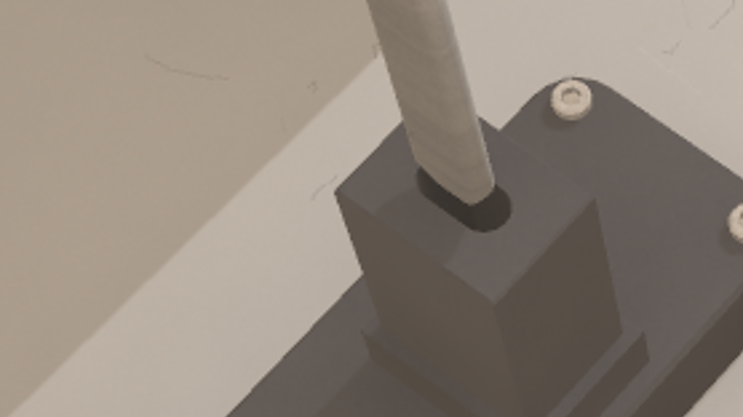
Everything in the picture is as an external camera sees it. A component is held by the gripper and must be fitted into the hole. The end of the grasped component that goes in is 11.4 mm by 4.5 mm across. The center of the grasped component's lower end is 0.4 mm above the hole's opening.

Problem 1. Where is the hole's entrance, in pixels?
[463, 193]
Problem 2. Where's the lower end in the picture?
[459, 185]
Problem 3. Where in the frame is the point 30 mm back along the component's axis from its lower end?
[420, 50]
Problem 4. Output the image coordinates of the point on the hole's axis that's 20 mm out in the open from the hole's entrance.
[439, 105]
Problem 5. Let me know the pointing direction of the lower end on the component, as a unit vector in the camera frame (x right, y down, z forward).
[0.03, 0.39, 0.92]
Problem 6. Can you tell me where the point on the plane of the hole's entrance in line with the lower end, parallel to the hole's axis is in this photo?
[459, 187]
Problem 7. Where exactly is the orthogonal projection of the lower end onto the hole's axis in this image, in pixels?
[463, 191]
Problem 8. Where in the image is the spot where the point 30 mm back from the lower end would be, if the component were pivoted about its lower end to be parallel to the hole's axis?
[421, 50]
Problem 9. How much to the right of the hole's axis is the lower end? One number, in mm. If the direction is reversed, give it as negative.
0
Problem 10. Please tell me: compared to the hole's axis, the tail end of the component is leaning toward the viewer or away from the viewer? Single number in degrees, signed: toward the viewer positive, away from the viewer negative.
0.0
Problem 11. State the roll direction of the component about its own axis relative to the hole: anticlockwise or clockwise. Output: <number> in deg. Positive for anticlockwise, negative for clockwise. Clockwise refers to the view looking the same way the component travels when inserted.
0.0
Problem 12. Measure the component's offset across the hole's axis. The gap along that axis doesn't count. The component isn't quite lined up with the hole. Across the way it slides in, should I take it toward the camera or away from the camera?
toward
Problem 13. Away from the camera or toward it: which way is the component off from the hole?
away
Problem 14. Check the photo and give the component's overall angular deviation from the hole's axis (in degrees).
0.1°
